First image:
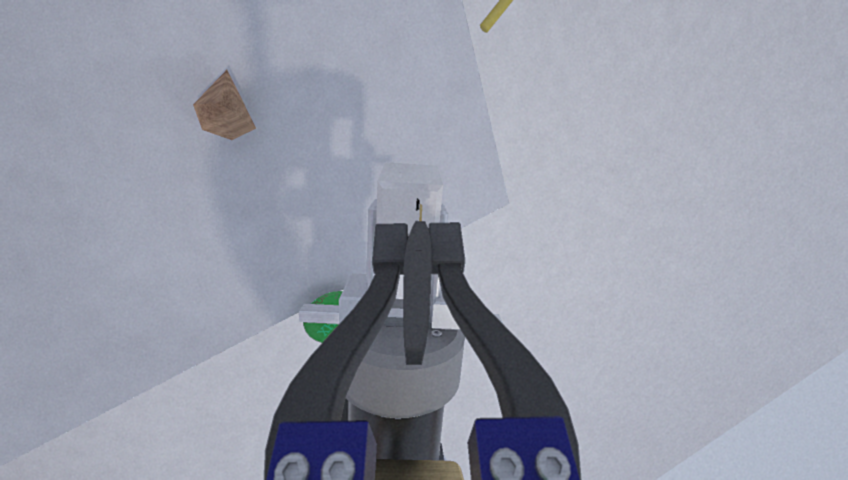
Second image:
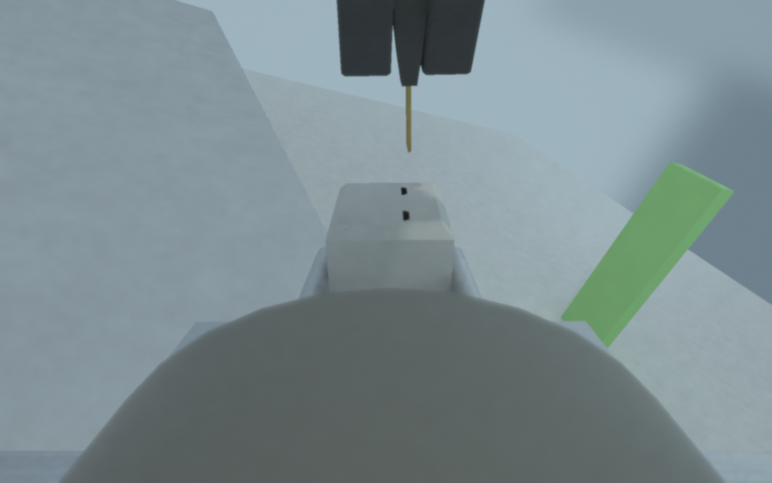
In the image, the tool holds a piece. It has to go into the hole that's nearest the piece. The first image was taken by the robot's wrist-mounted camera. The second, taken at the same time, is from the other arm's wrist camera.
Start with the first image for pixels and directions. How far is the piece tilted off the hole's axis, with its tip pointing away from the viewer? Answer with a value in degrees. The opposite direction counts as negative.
-7
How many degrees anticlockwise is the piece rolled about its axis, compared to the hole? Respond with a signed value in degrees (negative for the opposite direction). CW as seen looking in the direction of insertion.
+3
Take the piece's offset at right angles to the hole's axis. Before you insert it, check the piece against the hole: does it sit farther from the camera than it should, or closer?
Closer
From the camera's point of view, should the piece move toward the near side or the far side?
Toward the far side.
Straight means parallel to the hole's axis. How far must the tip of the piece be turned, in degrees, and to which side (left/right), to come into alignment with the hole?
2 degrees, left
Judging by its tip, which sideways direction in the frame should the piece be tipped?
Left
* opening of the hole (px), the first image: [417, 204]
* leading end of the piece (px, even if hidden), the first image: [421, 208]
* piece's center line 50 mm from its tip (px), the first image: [417, 292]
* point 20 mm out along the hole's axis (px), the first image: [418, 221]
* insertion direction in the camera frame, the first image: [-0.01, -0.38, 0.92]
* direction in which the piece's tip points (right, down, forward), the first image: [0.02, -0.49, 0.87]
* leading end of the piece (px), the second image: [408, 149]
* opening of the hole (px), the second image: [404, 190]
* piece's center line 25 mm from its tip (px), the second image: [408, 32]
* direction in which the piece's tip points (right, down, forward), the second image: [0.03, 0.82, 0.57]
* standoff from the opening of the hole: 9.7 mm
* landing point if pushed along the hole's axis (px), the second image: [408, 188]
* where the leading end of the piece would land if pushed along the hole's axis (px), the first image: [420, 201]
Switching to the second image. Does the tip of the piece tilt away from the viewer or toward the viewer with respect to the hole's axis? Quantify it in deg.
away, 7°
